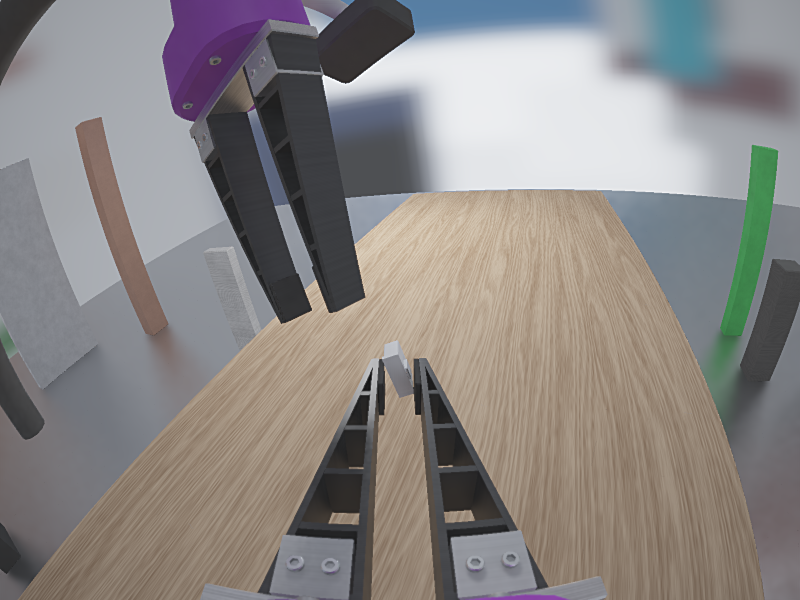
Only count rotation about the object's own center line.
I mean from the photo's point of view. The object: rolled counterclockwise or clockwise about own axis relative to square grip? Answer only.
counterclockwise
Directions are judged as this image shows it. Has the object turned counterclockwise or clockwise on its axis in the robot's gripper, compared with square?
counterclockwise
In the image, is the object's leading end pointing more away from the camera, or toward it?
away
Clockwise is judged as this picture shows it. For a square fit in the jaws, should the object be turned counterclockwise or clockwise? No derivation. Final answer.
clockwise
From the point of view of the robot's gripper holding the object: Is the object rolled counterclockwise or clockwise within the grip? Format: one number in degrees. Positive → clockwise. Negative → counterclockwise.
-19.3
